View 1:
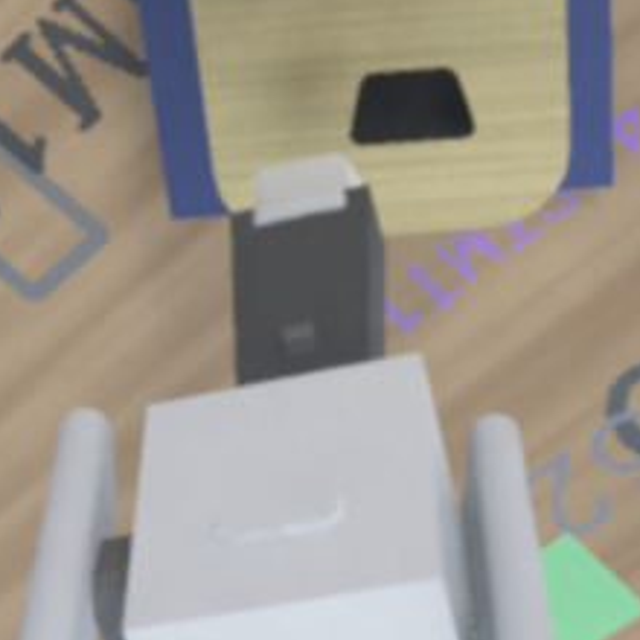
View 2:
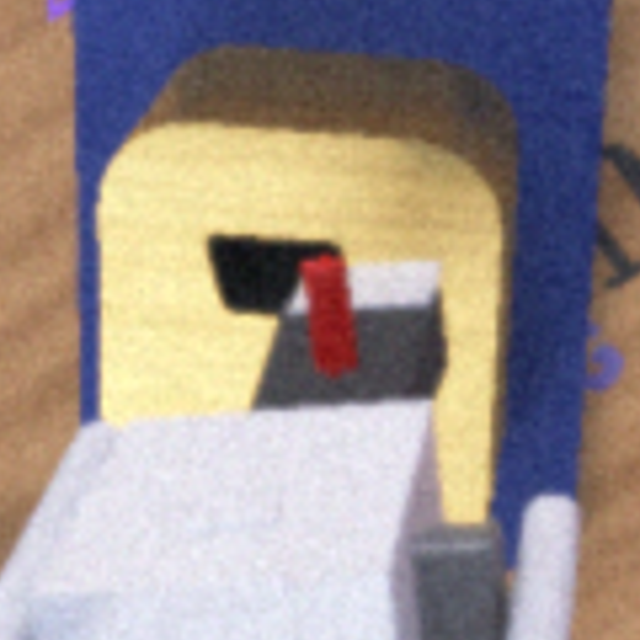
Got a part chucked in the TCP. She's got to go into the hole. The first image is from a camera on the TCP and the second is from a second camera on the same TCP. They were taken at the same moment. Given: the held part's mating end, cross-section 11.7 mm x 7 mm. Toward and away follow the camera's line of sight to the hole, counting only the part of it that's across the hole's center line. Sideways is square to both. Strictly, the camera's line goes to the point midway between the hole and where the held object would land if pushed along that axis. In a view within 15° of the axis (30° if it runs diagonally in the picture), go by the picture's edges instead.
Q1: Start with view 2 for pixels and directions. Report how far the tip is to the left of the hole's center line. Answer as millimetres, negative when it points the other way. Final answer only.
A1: -9.1
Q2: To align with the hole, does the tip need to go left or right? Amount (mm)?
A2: 9.1 mm left
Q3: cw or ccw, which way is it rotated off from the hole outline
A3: ccw
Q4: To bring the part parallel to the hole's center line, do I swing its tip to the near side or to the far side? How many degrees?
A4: 3.0° to the near side
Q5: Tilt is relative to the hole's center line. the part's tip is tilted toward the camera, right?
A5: no
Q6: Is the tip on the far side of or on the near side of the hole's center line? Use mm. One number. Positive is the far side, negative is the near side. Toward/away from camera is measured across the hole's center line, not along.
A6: -6.2
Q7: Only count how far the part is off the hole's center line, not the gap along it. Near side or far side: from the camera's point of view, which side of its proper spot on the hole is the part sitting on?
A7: Near side
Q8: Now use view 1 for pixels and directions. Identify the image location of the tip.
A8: [307, 190]
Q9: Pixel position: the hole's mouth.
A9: [410, 106]
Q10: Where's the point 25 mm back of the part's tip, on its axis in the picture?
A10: [309, 349]
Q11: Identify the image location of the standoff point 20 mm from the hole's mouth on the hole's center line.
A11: [424, 202]
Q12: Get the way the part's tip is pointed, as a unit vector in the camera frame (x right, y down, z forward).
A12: [0.07, -0.63, 0.78]
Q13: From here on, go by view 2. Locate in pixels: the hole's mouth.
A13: [274, 277]
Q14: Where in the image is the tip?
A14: [378, 301]
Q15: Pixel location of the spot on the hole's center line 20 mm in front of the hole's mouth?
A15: [229, 381]
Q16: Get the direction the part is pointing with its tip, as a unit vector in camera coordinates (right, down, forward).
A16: [-0.01, -0.29, 0.96]
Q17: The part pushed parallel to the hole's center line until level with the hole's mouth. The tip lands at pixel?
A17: [393, 253]
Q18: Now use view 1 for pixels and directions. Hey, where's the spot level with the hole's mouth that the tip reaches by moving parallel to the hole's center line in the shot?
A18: [306, 144]
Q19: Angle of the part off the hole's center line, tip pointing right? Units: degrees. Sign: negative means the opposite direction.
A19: 0.0
